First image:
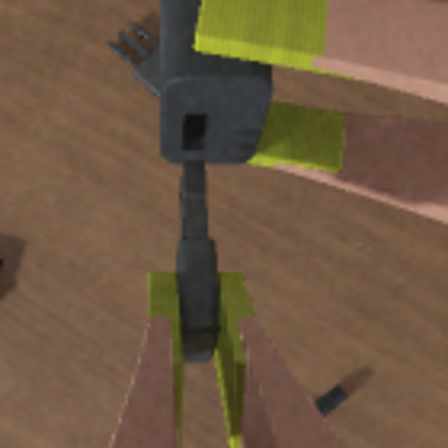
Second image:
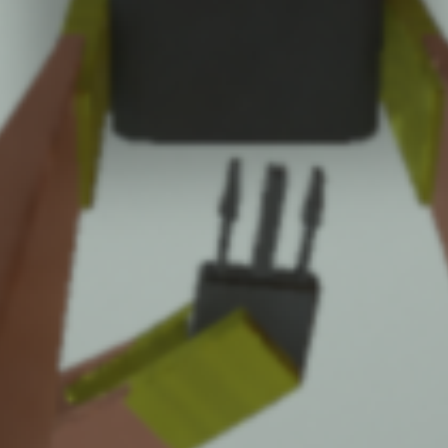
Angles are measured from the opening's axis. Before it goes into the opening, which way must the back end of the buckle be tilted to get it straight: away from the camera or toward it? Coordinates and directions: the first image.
The back end must be tilted 6.6° away from the camera.
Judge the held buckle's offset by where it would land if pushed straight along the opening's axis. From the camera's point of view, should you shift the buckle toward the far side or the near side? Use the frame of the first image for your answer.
The near side
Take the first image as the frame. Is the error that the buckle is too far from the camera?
Yes
